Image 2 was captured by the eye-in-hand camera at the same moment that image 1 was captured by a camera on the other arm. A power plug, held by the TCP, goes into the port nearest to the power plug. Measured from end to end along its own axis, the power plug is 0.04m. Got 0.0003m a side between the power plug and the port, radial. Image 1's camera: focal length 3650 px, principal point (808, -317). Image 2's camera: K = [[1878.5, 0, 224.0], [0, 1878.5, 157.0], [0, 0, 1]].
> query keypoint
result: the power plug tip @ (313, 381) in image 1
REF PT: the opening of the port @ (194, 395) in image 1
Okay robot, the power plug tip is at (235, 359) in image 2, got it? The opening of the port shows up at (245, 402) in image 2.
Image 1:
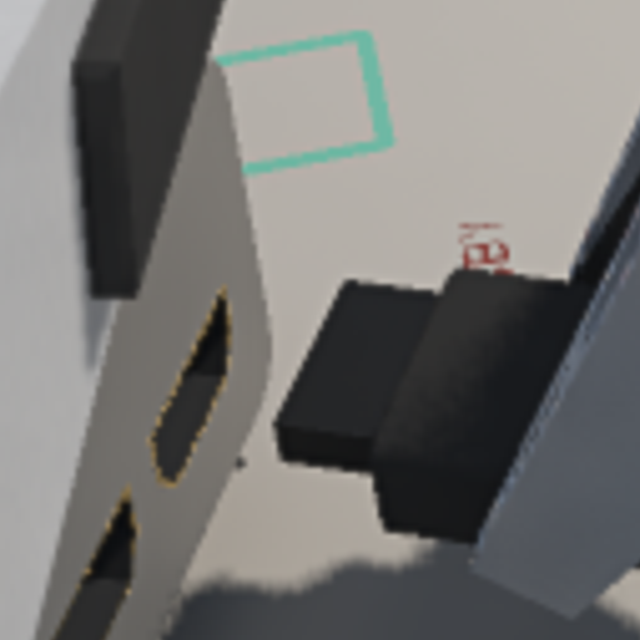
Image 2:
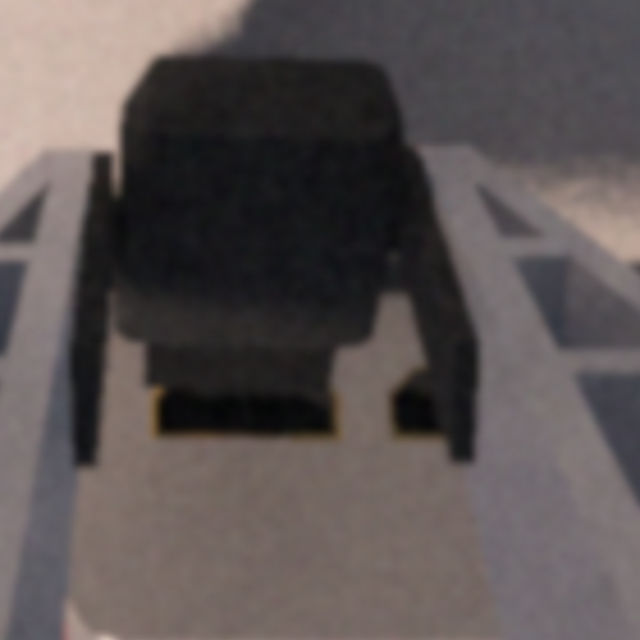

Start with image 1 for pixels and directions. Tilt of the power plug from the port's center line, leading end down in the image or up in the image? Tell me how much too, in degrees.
up, 1 degree
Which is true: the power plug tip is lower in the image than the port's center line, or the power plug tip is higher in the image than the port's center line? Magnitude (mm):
higher, 2.5 mm
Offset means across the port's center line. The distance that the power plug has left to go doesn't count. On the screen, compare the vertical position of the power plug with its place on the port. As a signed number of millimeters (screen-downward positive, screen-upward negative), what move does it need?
+2.5 mm
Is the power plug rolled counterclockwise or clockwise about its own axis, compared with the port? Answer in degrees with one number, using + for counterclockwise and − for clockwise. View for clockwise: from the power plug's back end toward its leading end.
0
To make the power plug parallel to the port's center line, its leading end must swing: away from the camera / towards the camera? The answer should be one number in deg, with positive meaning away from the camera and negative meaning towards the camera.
-2
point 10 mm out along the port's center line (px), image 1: (299, 408)
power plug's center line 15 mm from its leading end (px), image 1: (471, 403)
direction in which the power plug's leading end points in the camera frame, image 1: [-0.97, -0.09, 0.23]
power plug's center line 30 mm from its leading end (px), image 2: (260, 170)
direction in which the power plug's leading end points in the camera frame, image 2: [-0.07, 0.64, 0.77]
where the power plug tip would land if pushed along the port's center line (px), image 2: (232, 418)
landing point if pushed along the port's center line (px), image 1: (196, 367)
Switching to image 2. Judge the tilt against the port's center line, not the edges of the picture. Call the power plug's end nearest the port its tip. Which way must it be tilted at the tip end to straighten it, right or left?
right
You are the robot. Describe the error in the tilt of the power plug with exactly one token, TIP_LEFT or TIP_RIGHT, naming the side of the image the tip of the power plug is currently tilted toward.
TIP_LEFT
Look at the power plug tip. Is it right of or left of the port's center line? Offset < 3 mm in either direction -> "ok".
ok
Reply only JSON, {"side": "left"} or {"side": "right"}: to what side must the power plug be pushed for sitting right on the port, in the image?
{"side": "right"}
